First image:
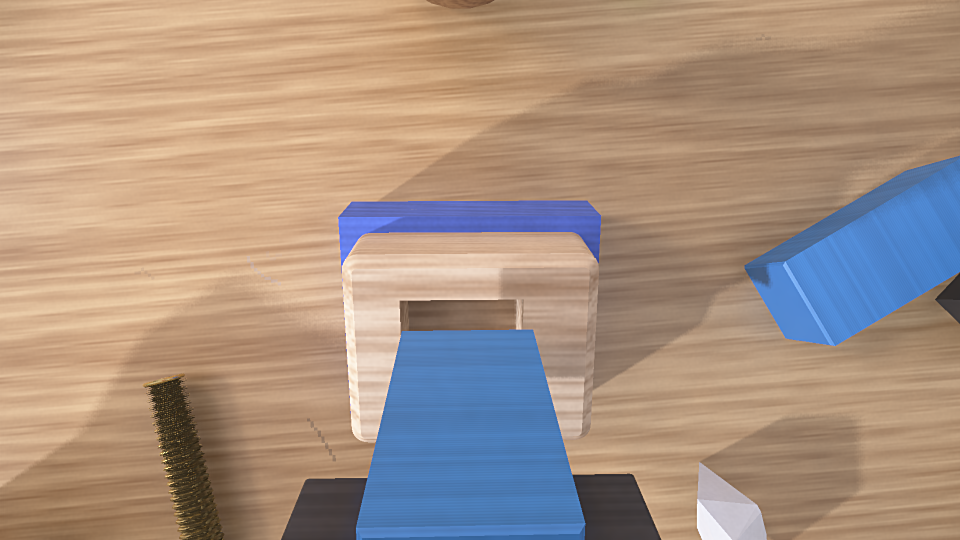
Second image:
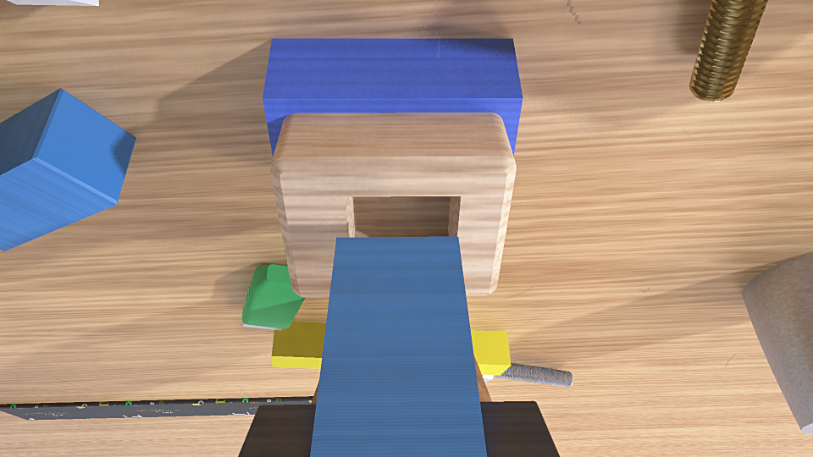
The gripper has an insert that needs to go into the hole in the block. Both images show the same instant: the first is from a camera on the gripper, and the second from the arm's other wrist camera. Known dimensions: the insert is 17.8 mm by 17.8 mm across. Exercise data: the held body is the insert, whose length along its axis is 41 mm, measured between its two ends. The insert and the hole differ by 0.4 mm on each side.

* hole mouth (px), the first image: [462, 357]
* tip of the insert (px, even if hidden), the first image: [468, 387]
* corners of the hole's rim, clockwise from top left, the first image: [399, 300], [523, 299], [521, 410], [403, 411]
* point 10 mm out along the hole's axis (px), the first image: [461, 386]
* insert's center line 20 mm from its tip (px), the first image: [469, 470]
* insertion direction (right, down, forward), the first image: [-0.02, -0.29, 0.96]
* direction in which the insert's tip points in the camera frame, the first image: [-0.02, -0.29, 0.96]
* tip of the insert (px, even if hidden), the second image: [397, 277]
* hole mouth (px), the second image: [402, 239]
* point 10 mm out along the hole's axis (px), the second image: [403, 282]
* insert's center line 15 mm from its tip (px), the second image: [398, 355]
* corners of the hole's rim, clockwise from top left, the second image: [344, 196], [460, 196], [453, 277], [351, 278]
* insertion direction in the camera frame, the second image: [-0.02, -0.65, 0.76]
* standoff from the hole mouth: 9.4 mm
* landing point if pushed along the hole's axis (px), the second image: [397, 237]
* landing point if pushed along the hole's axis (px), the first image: [468, 359]
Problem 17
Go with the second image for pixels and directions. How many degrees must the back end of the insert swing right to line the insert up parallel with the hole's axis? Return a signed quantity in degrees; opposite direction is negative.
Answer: +0.3
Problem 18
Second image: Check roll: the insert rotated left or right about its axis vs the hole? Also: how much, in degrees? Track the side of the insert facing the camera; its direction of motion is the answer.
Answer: 0.2 degrees left
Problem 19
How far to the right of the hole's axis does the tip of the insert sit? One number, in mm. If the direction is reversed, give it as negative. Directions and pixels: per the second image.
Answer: -0.9
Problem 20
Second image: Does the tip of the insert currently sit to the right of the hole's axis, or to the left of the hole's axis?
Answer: left
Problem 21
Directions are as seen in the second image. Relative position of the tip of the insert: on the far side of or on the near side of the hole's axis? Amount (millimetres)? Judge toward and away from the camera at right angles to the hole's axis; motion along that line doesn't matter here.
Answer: 0.5 mm to the near side
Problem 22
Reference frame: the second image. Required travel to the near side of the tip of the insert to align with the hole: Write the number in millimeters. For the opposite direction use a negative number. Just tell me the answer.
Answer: -0.5
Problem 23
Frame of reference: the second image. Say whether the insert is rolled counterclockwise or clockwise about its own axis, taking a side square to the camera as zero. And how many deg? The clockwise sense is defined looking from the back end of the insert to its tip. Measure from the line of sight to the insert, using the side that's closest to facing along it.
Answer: 0.1 degrees counterclockwise
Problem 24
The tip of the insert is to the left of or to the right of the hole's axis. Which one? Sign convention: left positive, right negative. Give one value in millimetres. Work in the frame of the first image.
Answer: -0.9
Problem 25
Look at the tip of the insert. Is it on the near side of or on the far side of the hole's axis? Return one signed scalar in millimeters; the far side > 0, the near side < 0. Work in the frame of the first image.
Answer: +0.5
